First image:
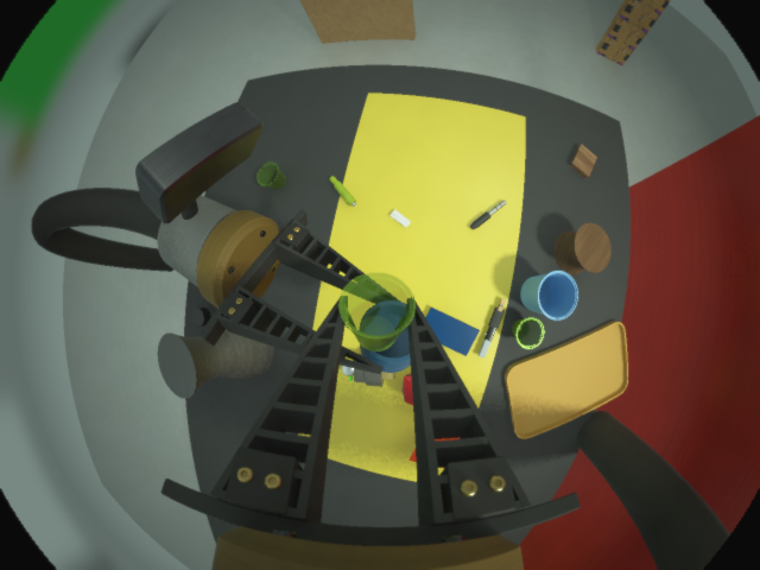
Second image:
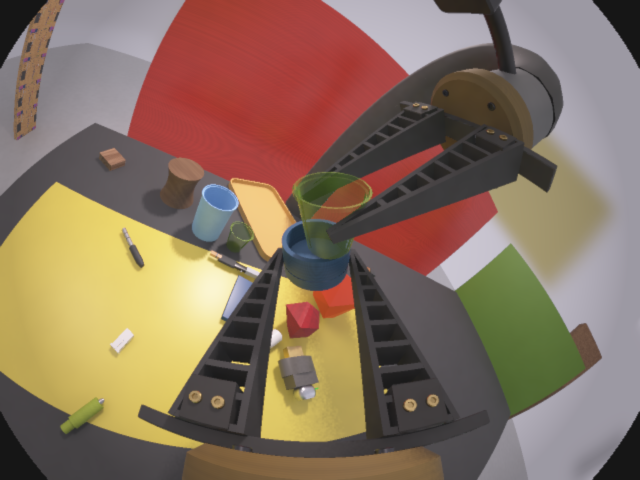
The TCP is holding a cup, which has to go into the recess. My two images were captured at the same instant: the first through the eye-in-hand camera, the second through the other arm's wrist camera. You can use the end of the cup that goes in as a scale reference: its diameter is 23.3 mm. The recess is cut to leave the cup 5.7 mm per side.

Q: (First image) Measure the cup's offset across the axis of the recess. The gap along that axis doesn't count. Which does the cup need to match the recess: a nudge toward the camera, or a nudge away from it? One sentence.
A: It needs a nudge away from the camera.
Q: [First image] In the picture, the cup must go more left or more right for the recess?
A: More right
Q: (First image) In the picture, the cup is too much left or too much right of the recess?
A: Too much left
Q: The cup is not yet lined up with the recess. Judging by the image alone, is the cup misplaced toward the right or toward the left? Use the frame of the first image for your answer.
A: Toward the left
